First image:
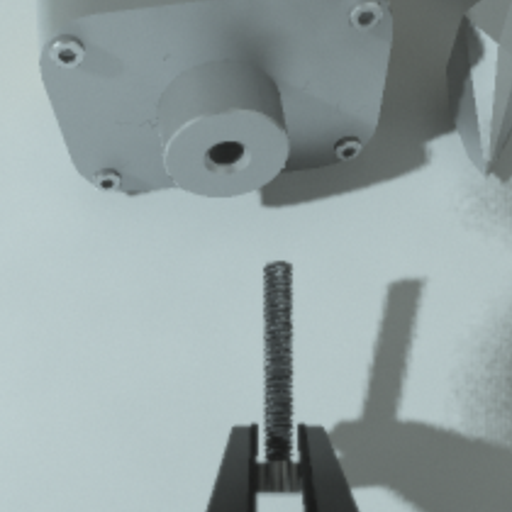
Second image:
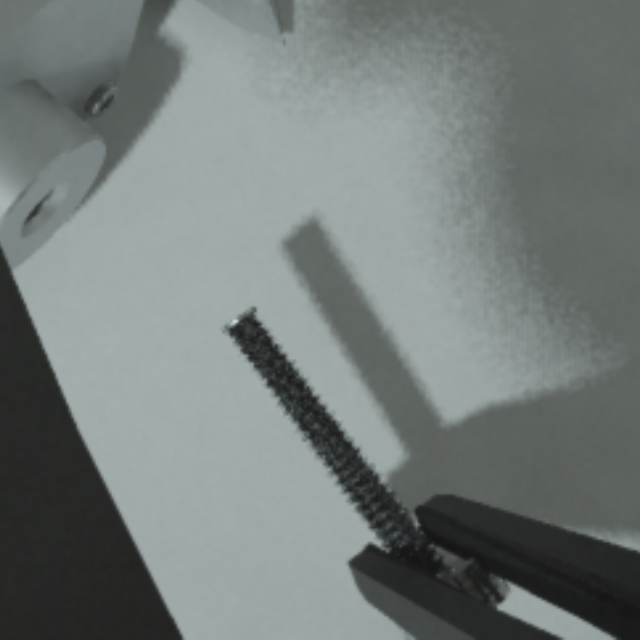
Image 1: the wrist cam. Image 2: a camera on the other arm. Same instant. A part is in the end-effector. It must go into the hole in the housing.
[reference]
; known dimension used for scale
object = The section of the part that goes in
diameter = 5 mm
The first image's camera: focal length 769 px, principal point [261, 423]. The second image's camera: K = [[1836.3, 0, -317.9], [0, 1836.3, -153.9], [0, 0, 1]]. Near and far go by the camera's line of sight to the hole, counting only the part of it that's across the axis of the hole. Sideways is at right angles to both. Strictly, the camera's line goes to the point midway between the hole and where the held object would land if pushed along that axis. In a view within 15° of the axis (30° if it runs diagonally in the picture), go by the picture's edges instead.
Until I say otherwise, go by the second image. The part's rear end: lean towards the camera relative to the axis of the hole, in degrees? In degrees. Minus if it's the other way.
-8
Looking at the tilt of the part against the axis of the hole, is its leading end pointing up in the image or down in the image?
up
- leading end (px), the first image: [278, 265]
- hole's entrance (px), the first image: [227, 158]
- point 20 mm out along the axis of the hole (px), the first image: [243, 254]
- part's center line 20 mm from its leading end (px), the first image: [278, 386]
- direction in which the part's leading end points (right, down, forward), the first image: [0.00, -0.99, 0.14]
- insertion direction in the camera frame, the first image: [-0.15, -0.92, 0.35]
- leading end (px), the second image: [236, 317]
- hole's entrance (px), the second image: [44, 210]
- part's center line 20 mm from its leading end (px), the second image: [355, 475]
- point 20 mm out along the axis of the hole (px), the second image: [177, 328]
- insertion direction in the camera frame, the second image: [-0.65, -0.56, 0.50]
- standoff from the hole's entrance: 23.9 mm
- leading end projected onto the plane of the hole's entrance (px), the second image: [75, 178]
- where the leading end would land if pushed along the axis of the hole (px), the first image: [256, 148]
